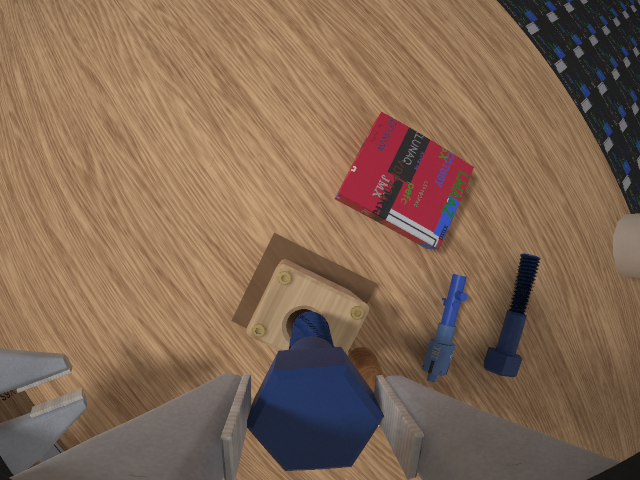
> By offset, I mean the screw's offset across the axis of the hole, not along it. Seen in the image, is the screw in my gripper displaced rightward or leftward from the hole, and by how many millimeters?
Rightward, 2.6 mm
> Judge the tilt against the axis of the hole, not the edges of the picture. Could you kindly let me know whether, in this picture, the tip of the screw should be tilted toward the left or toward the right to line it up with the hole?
The tip should be tilted toward the left.
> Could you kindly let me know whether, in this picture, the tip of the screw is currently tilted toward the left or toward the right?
The tip is tilted toward the right.
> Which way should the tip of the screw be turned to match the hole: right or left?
Left
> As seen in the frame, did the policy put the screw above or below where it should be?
Above
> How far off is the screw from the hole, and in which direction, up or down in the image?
2.0 mm up
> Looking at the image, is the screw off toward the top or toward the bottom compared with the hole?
It's off toward the top of the image.
